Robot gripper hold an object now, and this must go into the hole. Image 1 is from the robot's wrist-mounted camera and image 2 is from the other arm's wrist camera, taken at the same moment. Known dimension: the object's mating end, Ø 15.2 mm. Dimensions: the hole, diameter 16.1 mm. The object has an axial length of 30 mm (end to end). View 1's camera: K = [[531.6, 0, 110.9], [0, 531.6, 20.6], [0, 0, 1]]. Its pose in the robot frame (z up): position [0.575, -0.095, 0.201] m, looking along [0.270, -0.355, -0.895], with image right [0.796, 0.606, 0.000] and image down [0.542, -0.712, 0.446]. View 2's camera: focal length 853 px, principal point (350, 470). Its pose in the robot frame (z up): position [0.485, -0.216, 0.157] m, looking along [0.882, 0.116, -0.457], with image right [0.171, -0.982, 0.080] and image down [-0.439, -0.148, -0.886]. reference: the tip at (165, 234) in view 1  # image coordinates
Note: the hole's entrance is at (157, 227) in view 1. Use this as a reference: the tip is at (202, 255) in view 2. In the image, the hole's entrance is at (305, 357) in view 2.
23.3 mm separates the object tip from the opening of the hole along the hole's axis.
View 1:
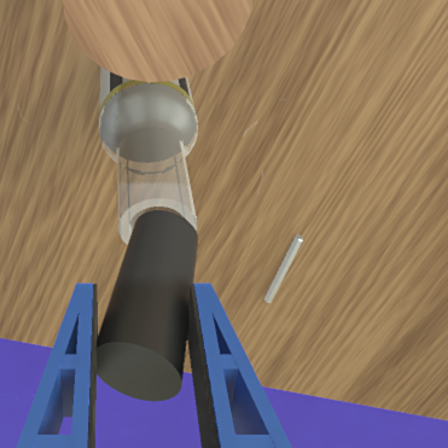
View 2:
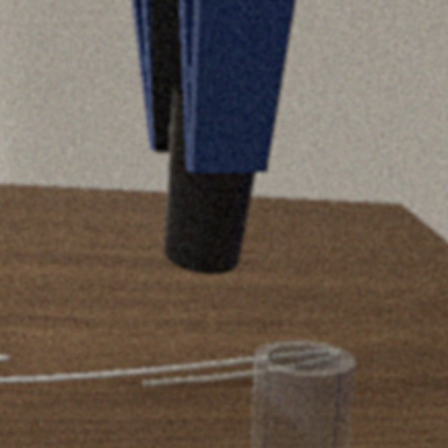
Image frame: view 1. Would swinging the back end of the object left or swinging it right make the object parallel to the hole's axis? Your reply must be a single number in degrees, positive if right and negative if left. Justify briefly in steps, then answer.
Tip at (165, 234)
30 mm back along its center line: (135, 372)
If it were straight, that would be at (181, 376)
The difference has a component of 45.8 px left
At about 5.83 px/mm, that's 45.8 / 5.83 = 7.9 mm
Its back end leans asin(7.9 / 30) = 15° that way, so its tip points right
Final answer: 15
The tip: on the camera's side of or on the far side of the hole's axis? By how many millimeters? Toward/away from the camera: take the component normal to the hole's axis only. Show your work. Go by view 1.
View 1: tip at (165, 234), hole at (157, 227)
View 2: tip at (202, 255), hole at (305, 357)
Let g be the gap along the axis, d the offset away from view 1's camera, and s the offset to the right in view 1
s ≈ 1.7 mm
In view 1 it looks 1.5 mm out along the axis: 0.74 g + 0.67 d = 1.5
In view 2 it looks -20.7 mm across the axis (right is positive): 0.84 d - 0.54 s = -20.7
Solving: g = 23.3 mm, d = -23.6 mm
Final answer: camera's side, 23.6 mm
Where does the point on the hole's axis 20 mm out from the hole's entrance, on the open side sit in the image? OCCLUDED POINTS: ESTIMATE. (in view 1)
(164, 292)
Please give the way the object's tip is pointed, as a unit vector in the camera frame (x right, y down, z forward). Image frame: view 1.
[0.26, -0.45, 0.85]
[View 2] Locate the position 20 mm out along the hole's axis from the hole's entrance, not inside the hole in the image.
(310, 265)
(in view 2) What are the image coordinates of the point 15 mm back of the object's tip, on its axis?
(211, 180)
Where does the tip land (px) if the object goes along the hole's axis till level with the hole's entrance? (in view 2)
(202, 369)
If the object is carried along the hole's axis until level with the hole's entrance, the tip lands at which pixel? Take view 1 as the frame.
(157, 162)
